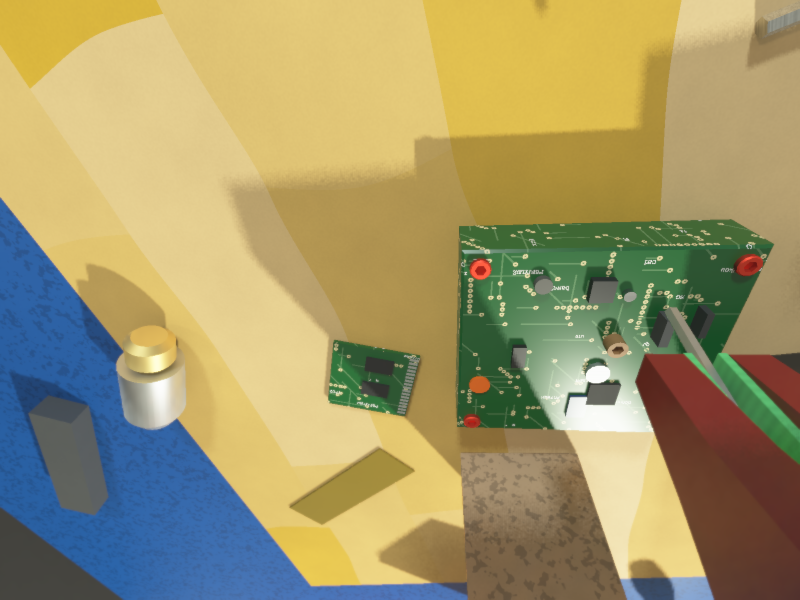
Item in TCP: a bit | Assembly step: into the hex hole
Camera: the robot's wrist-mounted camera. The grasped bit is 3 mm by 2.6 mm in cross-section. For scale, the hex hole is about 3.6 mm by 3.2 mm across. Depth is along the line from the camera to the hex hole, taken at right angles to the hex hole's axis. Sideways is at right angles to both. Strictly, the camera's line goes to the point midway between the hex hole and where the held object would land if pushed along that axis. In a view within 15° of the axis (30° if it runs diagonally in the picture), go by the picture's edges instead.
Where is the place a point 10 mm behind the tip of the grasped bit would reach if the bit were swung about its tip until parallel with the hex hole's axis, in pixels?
(694, 337)
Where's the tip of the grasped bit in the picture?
(671, 311)
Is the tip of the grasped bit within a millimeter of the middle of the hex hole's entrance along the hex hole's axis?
No
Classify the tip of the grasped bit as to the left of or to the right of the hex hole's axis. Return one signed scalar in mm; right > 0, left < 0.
16.3
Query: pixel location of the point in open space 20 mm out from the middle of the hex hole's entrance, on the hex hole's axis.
(646, 398)
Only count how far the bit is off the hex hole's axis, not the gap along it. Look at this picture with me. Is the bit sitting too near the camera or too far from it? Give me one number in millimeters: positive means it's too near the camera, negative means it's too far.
+21.8 mm
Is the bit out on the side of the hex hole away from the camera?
No
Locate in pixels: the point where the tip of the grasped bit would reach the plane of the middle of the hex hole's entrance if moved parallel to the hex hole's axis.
(638, 274)
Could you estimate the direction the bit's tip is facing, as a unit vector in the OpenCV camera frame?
[0.24, -0.52, 0.82]
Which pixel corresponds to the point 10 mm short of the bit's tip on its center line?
(686, 336)
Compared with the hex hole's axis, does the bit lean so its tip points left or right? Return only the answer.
Right
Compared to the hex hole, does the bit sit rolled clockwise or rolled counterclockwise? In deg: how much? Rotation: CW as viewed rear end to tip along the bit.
Can't tell exactly from this view: probably between 17 deg clockwise and 15 deg counterclockwise. A closer look or another angle would help.
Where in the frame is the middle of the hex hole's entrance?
(618, 350)
